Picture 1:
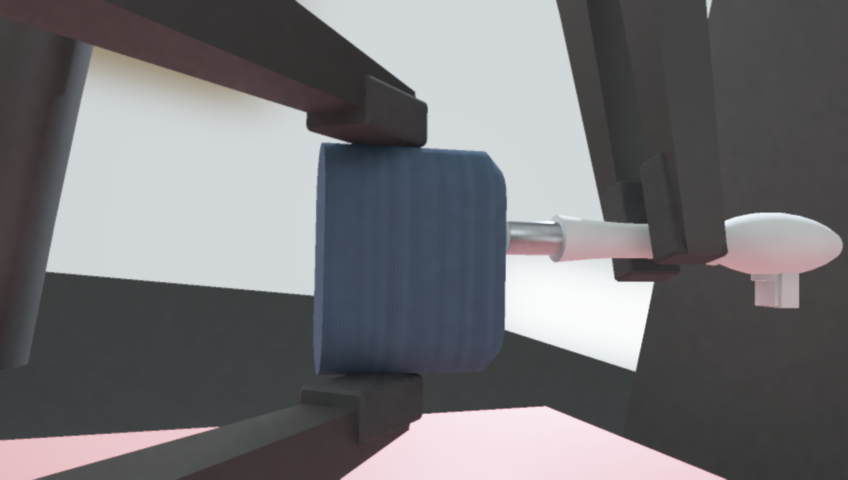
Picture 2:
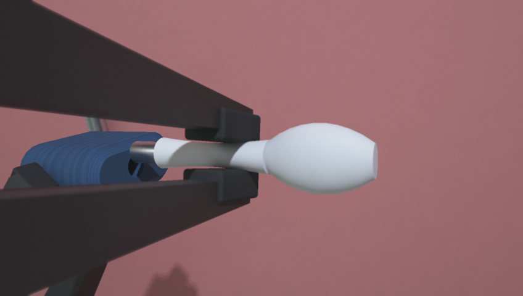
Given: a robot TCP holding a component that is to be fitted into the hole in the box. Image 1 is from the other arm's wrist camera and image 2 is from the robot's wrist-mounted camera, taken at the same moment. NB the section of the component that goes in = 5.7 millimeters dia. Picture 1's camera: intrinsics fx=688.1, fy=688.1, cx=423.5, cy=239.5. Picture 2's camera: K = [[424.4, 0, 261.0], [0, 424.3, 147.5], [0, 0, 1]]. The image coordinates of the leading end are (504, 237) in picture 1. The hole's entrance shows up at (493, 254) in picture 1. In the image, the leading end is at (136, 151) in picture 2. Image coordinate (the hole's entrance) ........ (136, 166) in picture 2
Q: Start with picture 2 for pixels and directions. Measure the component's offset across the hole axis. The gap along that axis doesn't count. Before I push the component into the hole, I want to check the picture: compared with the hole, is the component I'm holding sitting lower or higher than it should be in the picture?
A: higher
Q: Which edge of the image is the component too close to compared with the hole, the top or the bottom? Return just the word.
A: top
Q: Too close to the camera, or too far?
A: Too close.
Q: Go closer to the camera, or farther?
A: Farther.
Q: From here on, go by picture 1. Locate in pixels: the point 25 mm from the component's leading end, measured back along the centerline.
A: (642, 241)
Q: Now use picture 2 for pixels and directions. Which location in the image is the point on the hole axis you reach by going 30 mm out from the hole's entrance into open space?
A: (229, 171)
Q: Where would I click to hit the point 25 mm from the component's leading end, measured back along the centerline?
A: (216, 155)
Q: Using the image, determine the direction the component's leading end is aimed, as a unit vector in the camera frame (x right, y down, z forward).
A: [-0.90, -0.03, 0.43]
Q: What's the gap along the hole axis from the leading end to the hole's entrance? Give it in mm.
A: 3.5 mm
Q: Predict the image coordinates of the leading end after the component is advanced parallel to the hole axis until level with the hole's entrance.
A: (126, 151)
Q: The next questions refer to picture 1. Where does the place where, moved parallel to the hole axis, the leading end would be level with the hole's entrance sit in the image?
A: (484, 236)
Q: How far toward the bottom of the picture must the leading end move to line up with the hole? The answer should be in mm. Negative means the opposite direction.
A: 2.7
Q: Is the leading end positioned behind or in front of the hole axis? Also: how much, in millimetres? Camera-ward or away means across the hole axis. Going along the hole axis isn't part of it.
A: 4.9 mm behind
